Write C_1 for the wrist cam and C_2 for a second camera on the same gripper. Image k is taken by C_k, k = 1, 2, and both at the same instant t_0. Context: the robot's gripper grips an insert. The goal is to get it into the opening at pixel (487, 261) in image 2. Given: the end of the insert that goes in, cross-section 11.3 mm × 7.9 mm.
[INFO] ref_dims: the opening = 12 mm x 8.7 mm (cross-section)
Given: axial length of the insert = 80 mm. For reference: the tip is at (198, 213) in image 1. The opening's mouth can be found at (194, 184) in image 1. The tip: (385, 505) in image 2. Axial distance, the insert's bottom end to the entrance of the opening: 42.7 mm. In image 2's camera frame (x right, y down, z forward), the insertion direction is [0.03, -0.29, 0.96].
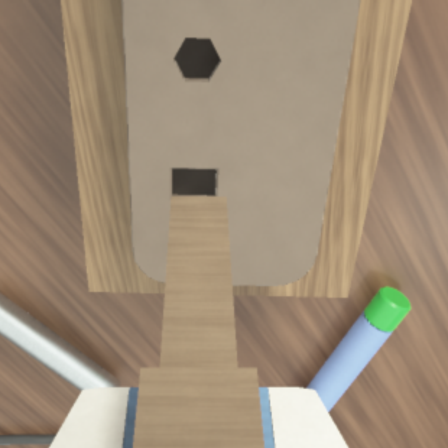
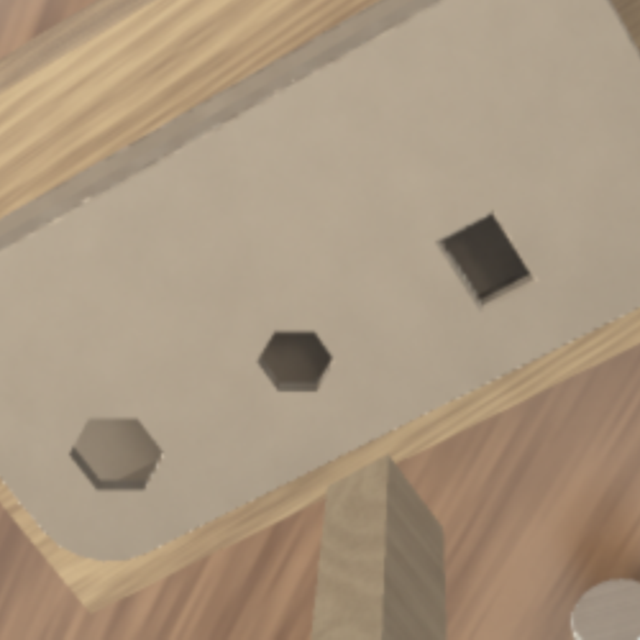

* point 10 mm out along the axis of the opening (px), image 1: (193, 202)
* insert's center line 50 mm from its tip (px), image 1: (198, 378)
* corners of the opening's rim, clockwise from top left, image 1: (171, 169), (216, 170), (215, 199), (171, 198)
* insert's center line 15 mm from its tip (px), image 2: (381, 610)
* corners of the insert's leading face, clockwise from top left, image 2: (327, 484), (388, 452), (443, 526), (383, 557)
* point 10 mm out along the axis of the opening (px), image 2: (491, 297)
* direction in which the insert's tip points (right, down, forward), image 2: [0.03, -0.29, 0.96]
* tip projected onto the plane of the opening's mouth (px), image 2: (392, 305)
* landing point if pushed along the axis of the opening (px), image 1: (198, 130)
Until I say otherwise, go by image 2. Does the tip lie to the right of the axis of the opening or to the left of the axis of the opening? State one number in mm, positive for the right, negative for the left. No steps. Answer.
-13.8
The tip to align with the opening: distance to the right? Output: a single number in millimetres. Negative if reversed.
+13.8
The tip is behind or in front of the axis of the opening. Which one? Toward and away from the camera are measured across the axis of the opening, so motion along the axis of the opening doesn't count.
behind
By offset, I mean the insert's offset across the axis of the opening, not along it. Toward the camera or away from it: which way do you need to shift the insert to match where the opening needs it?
Toward
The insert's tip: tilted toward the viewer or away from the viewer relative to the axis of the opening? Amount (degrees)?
0°
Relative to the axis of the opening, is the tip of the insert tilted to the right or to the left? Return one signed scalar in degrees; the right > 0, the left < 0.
0
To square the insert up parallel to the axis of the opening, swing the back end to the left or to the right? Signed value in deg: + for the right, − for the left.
0
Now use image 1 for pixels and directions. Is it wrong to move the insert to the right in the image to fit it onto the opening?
Yes
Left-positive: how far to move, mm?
1.2 mm
